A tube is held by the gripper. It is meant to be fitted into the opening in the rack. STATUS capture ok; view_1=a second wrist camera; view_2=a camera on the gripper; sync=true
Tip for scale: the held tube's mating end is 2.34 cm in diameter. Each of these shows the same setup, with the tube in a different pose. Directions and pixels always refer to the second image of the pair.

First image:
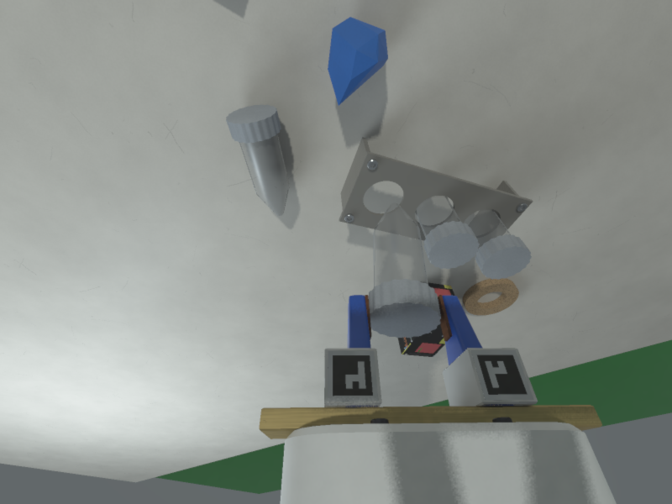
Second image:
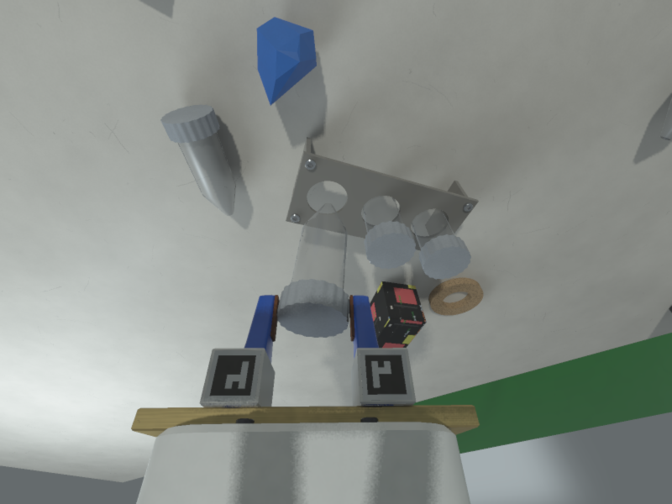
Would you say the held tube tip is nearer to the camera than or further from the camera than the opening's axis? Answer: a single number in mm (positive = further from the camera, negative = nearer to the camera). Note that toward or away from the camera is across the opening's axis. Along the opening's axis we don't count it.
-12.8
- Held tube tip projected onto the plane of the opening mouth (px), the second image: (327, 181)

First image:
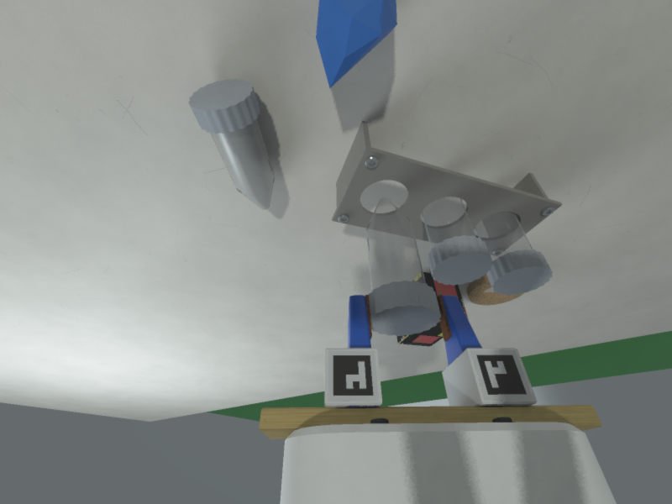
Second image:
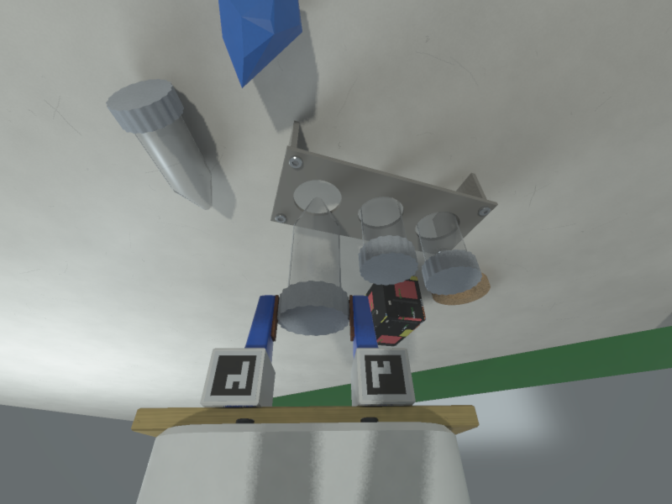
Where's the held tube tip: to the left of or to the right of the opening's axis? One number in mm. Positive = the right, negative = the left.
0.0
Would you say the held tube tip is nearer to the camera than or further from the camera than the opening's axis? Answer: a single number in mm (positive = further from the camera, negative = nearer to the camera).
0.0
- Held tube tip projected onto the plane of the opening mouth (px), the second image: (317, 199)

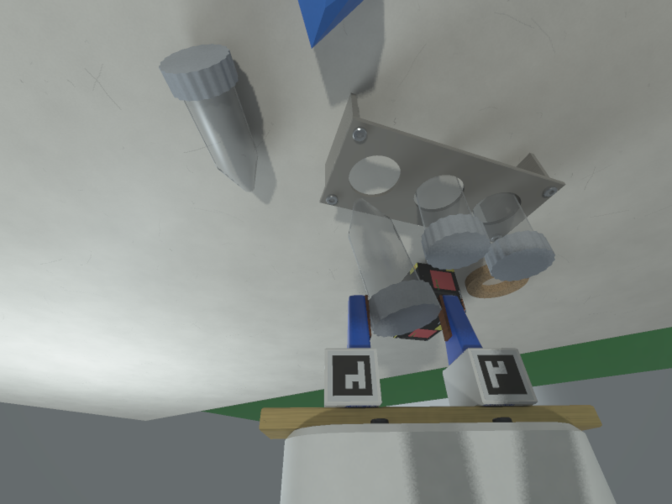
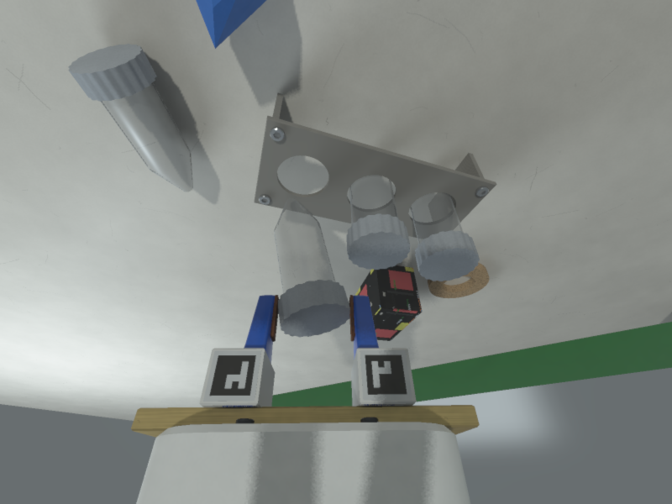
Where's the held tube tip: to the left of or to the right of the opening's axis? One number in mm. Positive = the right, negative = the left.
-4.8
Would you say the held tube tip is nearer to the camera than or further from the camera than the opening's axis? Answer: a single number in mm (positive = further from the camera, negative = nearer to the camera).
+14.7
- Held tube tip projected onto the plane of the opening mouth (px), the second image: (291, 197)
